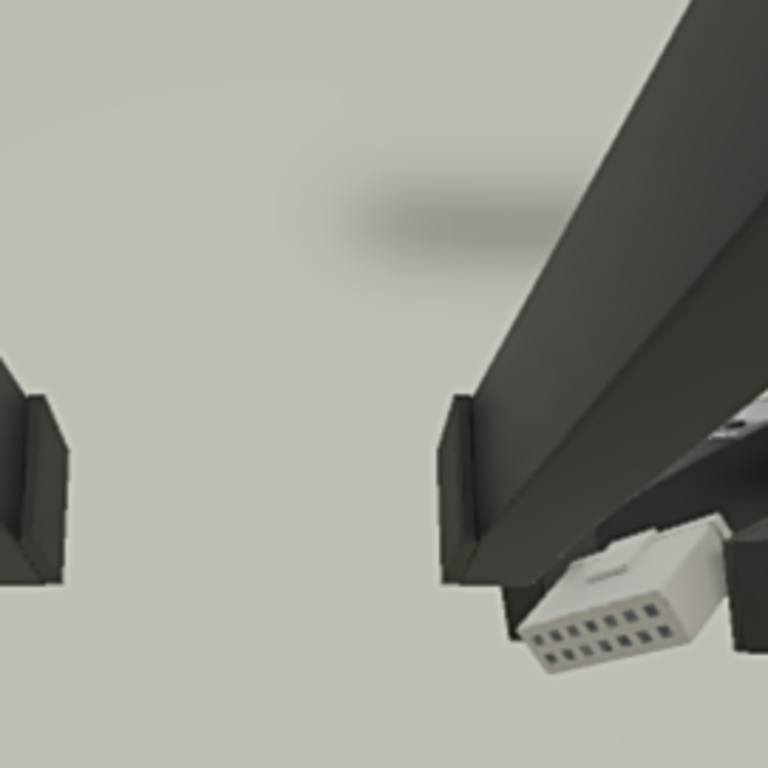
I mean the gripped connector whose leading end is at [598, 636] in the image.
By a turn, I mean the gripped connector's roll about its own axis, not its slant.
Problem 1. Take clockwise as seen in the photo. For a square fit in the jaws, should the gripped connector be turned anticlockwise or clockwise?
Clockwise
